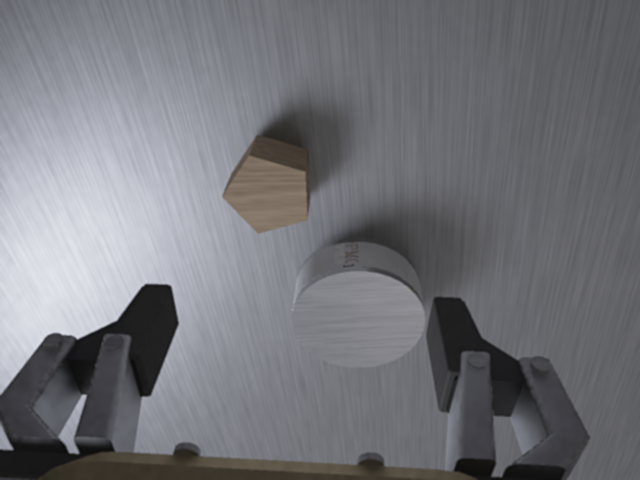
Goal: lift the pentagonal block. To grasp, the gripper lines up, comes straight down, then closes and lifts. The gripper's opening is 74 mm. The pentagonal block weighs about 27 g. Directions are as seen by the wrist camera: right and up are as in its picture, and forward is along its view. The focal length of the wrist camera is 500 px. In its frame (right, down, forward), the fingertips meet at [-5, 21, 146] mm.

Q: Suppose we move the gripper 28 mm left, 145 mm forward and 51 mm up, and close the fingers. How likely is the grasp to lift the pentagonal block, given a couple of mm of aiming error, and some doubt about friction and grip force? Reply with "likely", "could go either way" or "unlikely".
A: likely

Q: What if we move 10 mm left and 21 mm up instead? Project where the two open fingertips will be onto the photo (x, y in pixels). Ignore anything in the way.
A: [142, 233] and [394, 244]

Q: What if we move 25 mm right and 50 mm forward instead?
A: [277, 288] and [466, 297]

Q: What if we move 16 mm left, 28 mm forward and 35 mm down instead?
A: [152, 393] and [363, 403]

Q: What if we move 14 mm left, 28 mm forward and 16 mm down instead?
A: [157, 340] and [369, 350]
